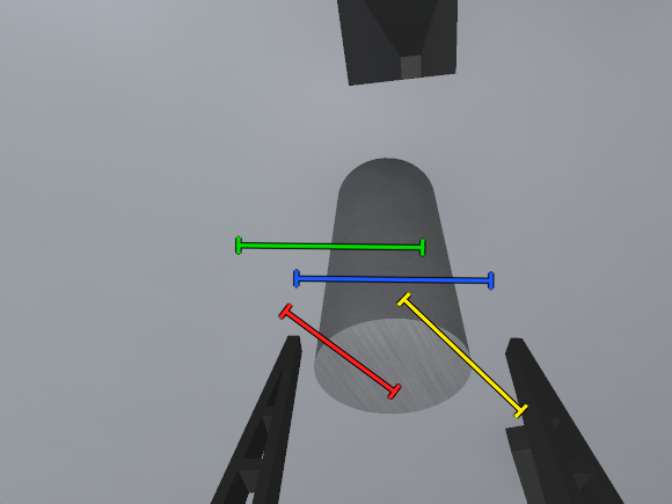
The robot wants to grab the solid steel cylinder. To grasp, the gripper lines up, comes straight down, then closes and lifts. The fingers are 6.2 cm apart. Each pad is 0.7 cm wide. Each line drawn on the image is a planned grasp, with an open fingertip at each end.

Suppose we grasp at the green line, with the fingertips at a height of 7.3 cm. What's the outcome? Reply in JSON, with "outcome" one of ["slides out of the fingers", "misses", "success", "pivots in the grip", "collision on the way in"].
{"outcome": "collision on the way in"}
